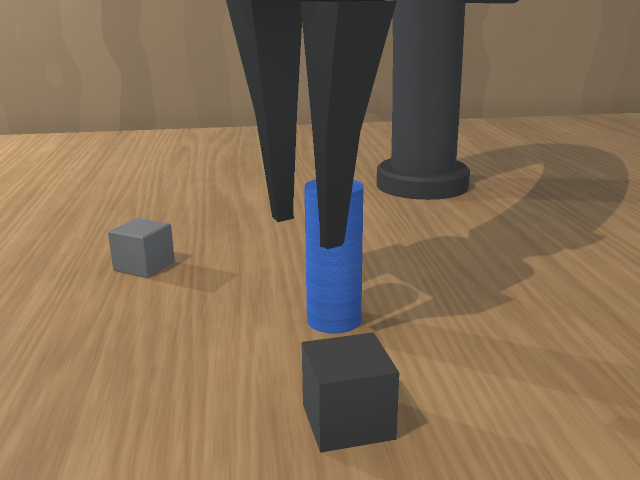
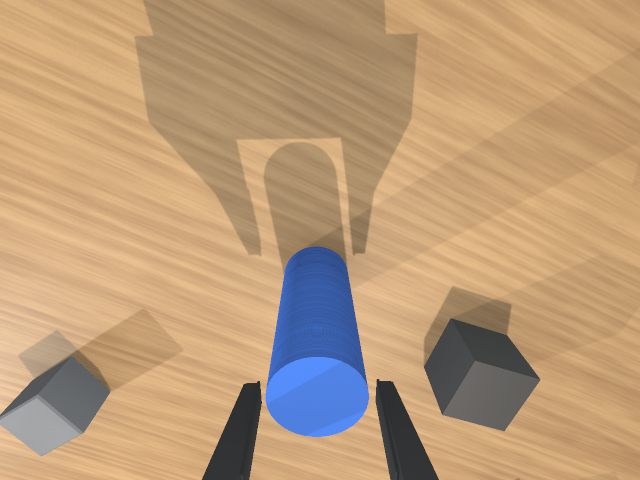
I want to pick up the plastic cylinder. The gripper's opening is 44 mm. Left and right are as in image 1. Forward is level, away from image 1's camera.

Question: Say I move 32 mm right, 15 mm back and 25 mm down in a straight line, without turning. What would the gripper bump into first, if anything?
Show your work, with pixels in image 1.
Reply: Path of the gripper's tip: (306, 232) to (365, 286)
Height above the table: 60 mm to 34 mm
After 12 mm, a finger hits the plastic cylinder at (309, 181).
Answer: The plastic cylinder
